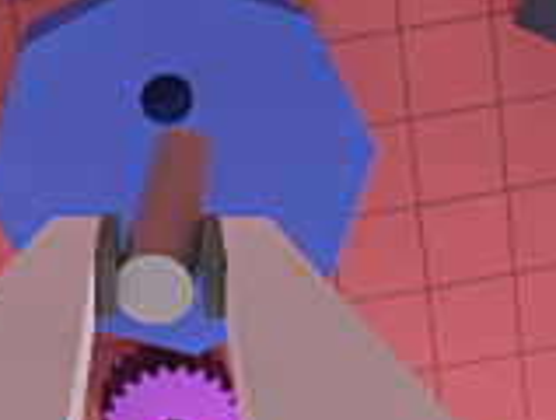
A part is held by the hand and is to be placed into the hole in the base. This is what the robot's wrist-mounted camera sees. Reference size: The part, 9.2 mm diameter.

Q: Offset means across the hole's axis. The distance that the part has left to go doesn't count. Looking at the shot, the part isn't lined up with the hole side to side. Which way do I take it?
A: Right

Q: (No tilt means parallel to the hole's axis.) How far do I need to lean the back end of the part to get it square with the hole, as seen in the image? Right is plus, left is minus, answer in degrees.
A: 10°

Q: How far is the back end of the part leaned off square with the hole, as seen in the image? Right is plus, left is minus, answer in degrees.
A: -10°

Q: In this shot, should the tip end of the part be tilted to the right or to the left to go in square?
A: It should be tilted to the left.

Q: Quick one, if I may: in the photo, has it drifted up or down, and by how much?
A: Up, 1 mm

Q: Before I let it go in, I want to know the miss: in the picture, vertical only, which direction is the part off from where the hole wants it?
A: Up

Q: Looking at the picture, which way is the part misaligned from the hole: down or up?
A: Up

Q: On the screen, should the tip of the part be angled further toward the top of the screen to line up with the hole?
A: No

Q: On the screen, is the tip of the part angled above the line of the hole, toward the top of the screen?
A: Yes
